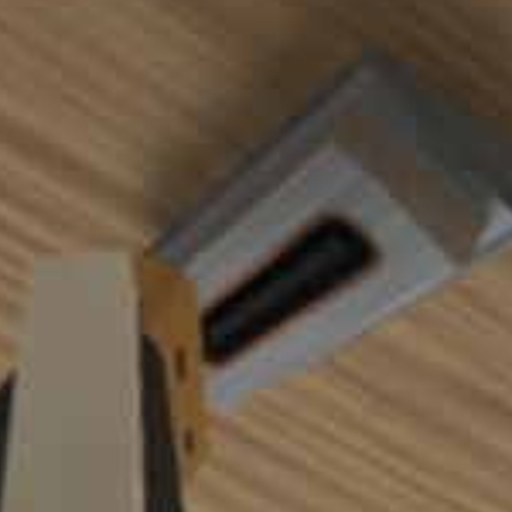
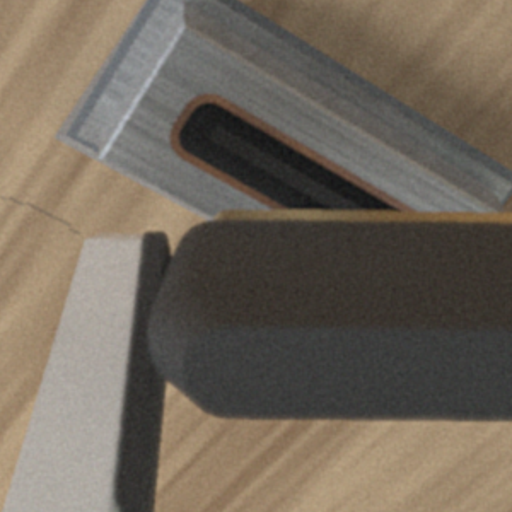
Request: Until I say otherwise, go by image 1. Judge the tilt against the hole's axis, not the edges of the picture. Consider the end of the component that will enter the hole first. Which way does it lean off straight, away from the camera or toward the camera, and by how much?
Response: Toward the camera, 9°
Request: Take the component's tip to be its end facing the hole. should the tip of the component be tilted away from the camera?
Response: yes
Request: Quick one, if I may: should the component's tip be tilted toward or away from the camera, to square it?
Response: Away
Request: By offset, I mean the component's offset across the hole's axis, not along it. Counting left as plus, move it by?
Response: -3.5 mm
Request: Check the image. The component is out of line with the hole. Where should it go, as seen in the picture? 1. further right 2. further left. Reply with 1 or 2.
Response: 1
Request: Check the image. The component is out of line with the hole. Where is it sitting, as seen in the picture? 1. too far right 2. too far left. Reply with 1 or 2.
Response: 2
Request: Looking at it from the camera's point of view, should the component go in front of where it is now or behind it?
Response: behind
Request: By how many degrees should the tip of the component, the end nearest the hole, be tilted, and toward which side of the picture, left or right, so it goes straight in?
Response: 2° to the left
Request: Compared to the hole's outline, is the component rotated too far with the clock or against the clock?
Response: against
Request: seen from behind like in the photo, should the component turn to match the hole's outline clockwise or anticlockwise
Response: clockwise
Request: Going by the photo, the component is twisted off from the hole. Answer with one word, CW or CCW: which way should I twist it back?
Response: CW
